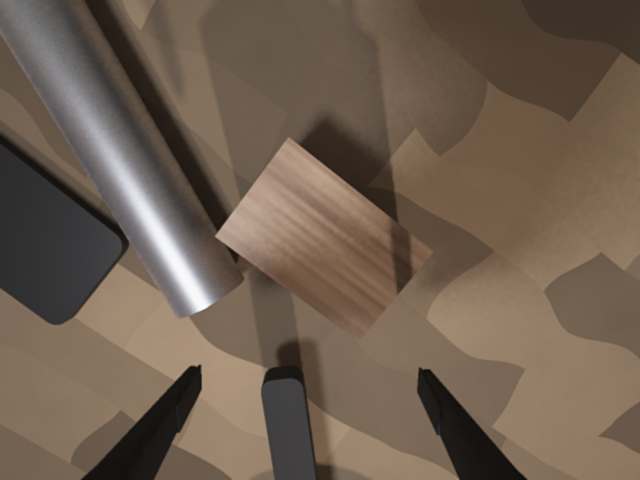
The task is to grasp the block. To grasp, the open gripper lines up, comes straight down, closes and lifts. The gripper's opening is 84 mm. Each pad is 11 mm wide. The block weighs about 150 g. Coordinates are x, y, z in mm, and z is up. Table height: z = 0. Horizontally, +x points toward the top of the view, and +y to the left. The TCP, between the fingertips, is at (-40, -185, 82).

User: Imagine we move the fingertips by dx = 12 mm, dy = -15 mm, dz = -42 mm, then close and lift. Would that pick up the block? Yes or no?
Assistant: No
